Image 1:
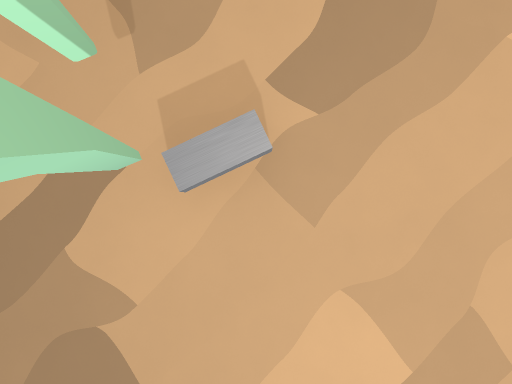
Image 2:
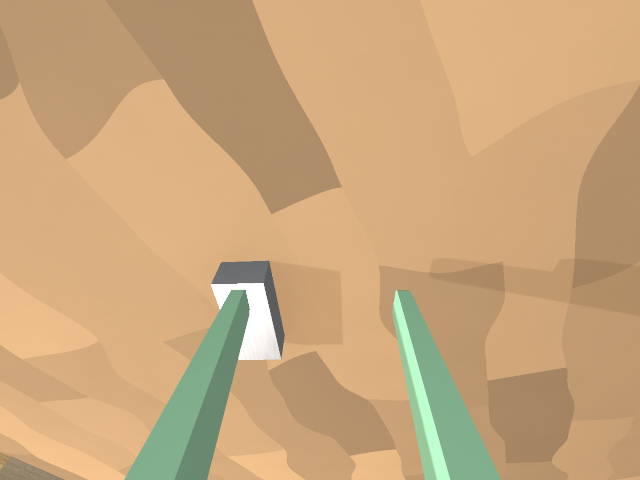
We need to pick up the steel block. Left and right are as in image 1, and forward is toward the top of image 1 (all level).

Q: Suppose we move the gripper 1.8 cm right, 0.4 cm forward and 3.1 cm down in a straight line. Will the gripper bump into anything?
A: Yes.
